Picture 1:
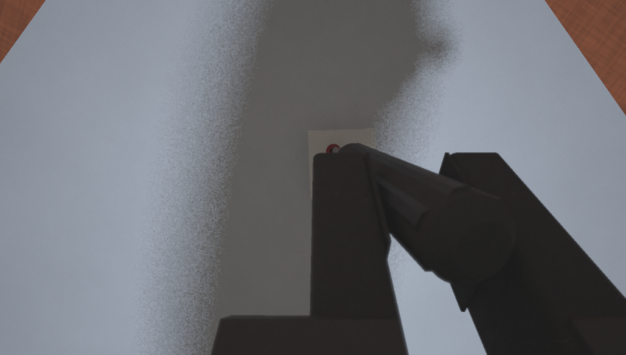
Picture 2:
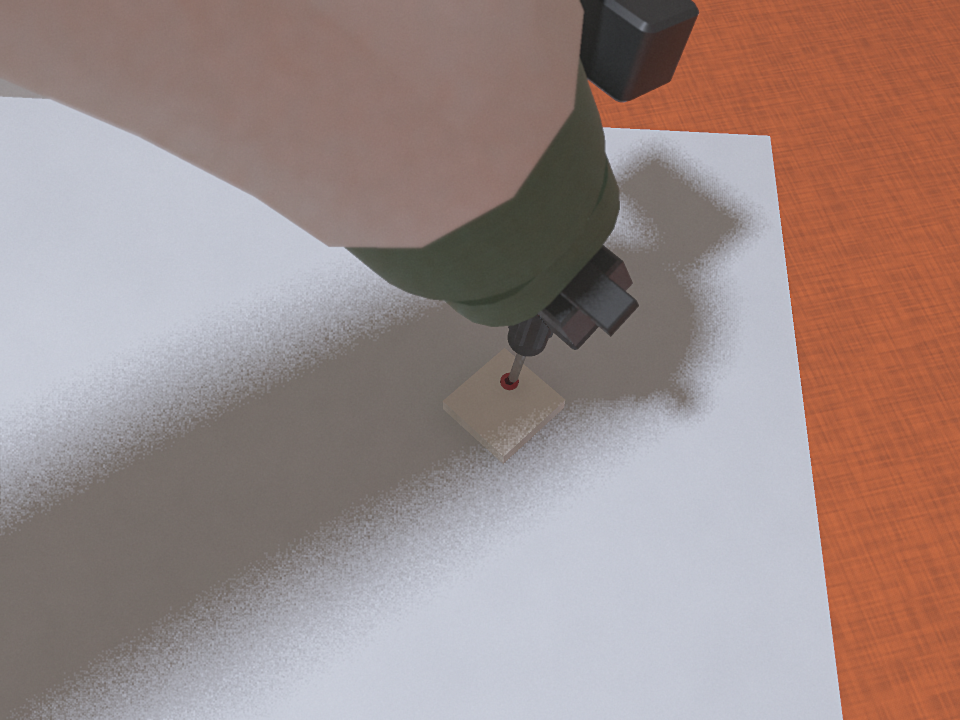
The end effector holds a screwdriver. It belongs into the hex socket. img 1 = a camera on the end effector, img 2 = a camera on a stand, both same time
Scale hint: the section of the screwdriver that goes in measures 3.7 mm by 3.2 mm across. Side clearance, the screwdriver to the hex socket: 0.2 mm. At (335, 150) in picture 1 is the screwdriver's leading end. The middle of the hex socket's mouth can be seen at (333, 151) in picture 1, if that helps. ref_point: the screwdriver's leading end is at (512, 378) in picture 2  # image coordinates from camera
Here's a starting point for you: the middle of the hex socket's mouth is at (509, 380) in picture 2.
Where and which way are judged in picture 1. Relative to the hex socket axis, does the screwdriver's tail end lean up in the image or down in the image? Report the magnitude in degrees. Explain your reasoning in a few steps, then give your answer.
Tip at (335, 150)
50 mm back along its center line: (364, 169)
If it were straight, that would be at (344, 174)
The difference has a component of 4.2 px up in the image
At about 2.95 px/mm, that's 4.2 / 2.95 = 1.4 mm
Its tail end leans asin(1.4 / 50) = 2° that way, so its tip points down in the image
Answer: up, 2°

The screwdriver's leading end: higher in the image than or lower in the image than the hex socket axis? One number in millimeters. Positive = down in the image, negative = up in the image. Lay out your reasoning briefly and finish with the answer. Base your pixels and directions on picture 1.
Tip at (335, 150), hex socket at (333, 151)
Gap along the axis ≈ 2.0 mm
Pushed straight in, it lands at (335, 149)
Its miss has a component of 1.6 px up in the image
Scale that way ≈ 1.98 px/mm
Offset = 1.6 / 1.98 = 0.8 mm
Answer: -0.8

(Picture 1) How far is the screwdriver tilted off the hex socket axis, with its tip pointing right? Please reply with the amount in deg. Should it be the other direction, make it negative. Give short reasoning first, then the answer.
Tip at (335, 150)
50 mm back along its center line: (364, 169)
If it were straight, that would be at (344, 174)
The difference has a component of 19.6 px right
At about 3.03 px/mm, that's 19.6 / 3.03 = 6.5 mm
Its tail end leans asin(6.5 / 50) = 7° that way, so its tip points left
Answer: -7

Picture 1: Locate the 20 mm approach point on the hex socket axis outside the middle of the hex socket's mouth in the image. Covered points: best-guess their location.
(335, 158)

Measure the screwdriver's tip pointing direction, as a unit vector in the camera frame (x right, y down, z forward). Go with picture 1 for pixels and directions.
[-0.11, -0.22, 0.97]

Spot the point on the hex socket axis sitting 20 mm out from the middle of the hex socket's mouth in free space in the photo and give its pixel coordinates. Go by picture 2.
(511, 355)

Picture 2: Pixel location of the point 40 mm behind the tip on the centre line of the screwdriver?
(529, 332)

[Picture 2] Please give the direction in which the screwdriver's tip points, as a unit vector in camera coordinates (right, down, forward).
[-0.12, 0.43, 0.89]

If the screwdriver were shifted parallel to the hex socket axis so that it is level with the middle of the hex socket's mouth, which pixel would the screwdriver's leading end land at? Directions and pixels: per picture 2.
(512, 381)

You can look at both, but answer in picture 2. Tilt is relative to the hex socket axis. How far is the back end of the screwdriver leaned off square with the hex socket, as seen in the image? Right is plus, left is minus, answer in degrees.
7°

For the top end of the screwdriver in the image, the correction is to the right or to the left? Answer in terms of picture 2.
left

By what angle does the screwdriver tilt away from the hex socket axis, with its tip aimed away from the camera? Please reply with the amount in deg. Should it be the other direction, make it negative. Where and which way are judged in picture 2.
+4
